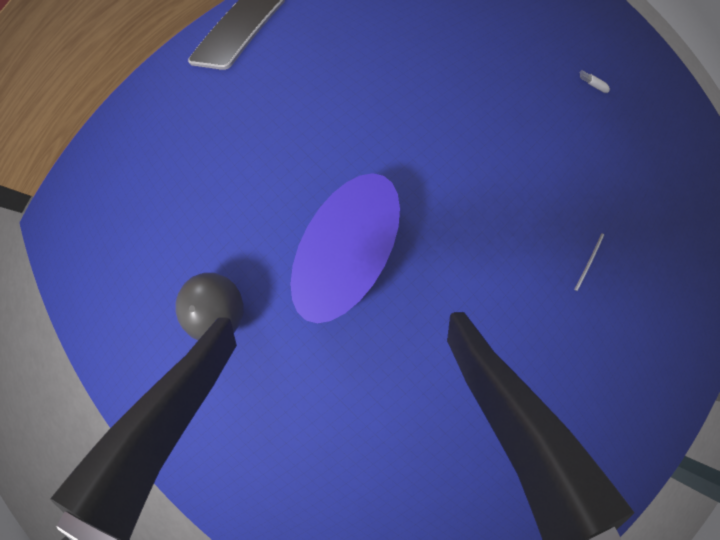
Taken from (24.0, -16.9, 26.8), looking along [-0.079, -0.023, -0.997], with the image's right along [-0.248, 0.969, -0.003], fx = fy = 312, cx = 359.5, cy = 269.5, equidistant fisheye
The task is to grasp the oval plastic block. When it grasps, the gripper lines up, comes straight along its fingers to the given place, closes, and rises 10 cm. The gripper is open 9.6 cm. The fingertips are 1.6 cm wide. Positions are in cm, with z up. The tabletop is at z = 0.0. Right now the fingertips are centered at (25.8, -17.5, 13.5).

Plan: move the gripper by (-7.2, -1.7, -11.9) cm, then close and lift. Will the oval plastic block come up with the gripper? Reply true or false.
true

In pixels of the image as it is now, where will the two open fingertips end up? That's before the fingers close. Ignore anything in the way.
(293, 227) and (408, 223)
